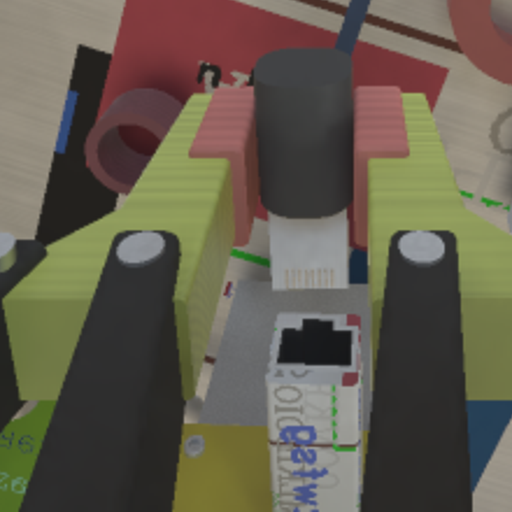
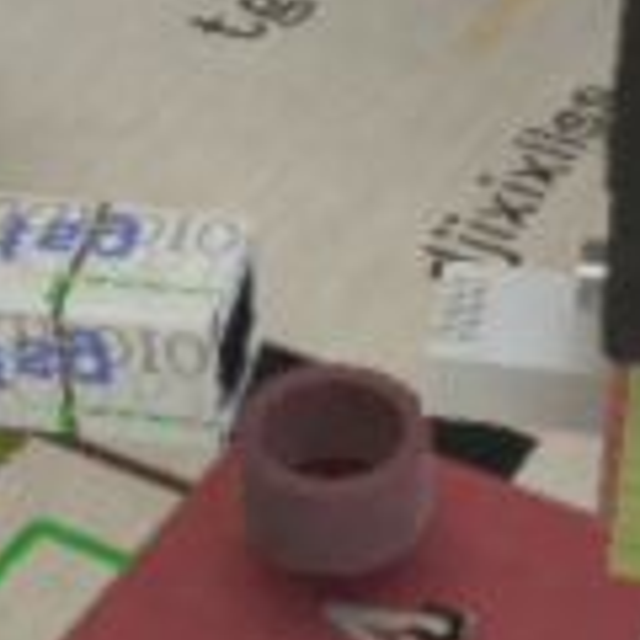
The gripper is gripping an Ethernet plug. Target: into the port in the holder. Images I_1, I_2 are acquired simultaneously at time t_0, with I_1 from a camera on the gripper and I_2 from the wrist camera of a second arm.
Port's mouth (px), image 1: (315, 346)
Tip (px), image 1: (311, 274)
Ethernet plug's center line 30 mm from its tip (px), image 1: (304, 103)
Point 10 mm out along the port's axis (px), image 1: (314, 298)
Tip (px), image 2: (431, 335)
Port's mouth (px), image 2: (236, 334)
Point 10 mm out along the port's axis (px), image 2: (354, 347)
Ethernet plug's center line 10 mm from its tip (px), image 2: (554, 350)
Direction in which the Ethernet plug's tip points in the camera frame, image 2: [-0.99, -0.12, 0.12]
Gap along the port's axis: 0.0164 m
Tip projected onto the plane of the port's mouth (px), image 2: (235, 314)
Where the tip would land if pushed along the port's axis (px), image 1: (313, 357)
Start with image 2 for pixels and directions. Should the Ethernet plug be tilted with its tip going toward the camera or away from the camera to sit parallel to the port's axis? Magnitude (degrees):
Away, 1 degree
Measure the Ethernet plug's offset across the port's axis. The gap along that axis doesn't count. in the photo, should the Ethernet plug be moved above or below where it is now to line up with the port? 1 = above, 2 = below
2
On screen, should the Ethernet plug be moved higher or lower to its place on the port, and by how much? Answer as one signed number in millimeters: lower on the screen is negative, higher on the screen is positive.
-1.6 mm
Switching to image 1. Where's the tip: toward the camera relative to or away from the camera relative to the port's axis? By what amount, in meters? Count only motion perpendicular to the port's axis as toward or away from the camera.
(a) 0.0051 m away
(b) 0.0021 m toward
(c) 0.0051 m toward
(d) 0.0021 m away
b
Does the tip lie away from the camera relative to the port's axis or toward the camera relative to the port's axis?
Toward
